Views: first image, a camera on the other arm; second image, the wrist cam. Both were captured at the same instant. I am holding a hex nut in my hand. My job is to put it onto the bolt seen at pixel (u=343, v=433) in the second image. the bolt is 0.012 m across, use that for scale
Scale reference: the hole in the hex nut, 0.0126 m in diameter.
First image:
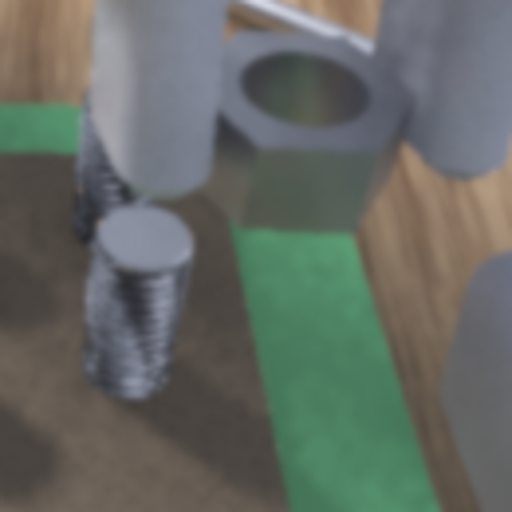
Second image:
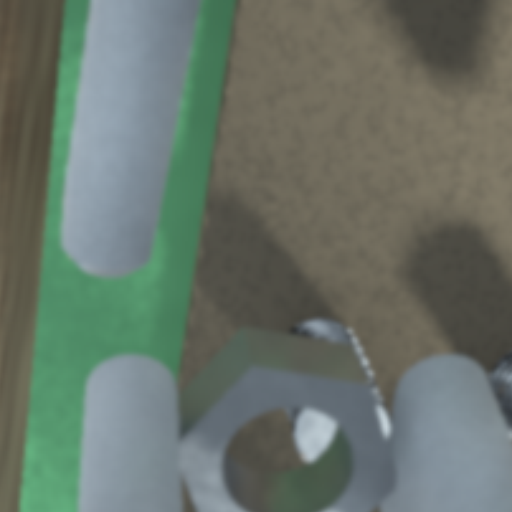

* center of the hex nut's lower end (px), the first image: (283, 171)
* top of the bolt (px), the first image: (144, 235)
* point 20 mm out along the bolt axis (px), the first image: (164, 93)
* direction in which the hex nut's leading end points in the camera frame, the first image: [-0.06, 0.69, 0.72]
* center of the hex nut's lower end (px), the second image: (275, 419)
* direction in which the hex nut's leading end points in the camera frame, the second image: [0.00, -0.45, 0.89]
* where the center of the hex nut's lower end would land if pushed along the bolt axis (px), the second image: (259, 355)
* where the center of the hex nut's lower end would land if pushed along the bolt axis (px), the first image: (254, 289)
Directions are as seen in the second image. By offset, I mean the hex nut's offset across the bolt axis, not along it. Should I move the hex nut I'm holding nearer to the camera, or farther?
I should move it farther.
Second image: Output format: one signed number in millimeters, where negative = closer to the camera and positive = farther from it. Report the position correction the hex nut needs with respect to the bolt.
13.1
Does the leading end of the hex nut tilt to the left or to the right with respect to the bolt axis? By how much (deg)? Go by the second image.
0.0°
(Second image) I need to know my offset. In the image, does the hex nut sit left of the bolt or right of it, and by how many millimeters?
Left of it, 6.7 mm
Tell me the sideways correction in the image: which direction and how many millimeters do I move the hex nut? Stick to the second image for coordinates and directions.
Right, 6.7 mm
